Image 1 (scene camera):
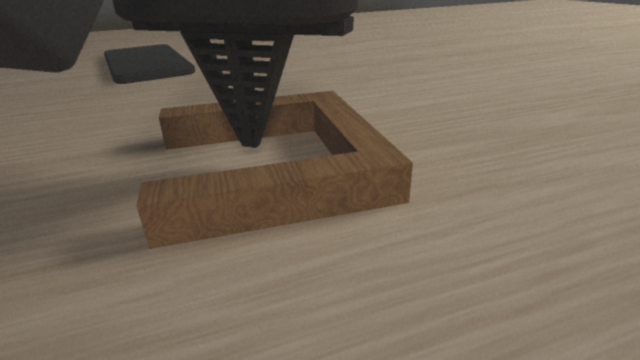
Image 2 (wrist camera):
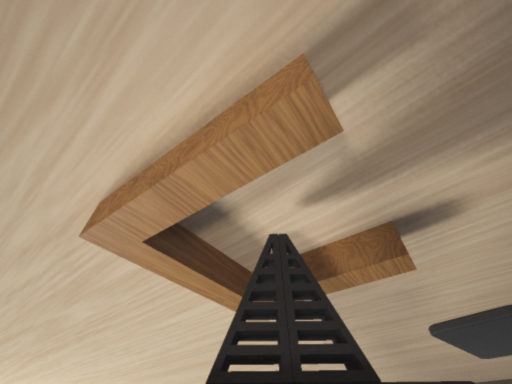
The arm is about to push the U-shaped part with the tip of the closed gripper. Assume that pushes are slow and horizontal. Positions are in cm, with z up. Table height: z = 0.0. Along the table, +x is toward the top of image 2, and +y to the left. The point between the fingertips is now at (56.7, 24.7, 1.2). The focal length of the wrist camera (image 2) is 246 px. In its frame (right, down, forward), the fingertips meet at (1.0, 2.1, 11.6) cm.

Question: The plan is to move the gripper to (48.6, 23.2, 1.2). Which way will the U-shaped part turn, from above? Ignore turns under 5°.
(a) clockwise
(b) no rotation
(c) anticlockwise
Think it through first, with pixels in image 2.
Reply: The push goes from (277, 236) to (292, 305).
In image 2, it goes mostly down.
The center of mass is at (243, 245).
The push's line passes right of the center of mass.
Pushing down, right of the center of mass, turns it clockwise.
Answer: a

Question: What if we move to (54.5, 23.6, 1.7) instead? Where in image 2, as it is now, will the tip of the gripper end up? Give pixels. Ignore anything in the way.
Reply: (297, 269)
